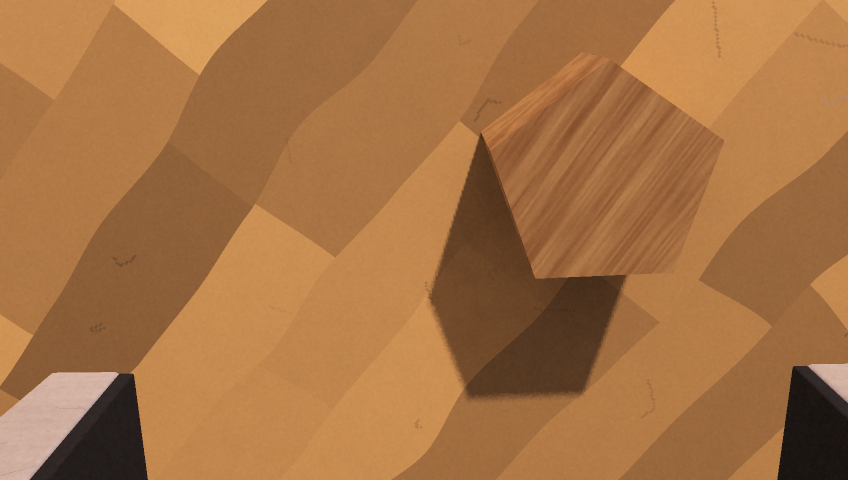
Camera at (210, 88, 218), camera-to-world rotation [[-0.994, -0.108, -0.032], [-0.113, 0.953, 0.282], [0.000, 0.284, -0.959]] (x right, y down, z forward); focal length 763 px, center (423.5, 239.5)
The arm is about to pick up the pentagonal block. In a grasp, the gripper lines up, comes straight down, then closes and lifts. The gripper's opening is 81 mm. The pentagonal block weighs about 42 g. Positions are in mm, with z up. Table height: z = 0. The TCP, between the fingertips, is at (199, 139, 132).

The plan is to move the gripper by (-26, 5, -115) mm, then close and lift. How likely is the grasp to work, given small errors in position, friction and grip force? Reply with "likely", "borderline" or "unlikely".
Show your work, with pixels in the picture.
Open fingertips: (386, 240) and (681, 236)
Their height above the table: 17 mm
Way in: clear.
The fingers overlap it by 15 mm from their tips.
Width at the pads: 43 mm
Once gripped, the pads press on it about 20° from head-on.
Weight: about 42 g
Center of mass: (592, 170), 19 mm horizontally from the middle of where it's gripped
The pads can hold that.
Answer: likely
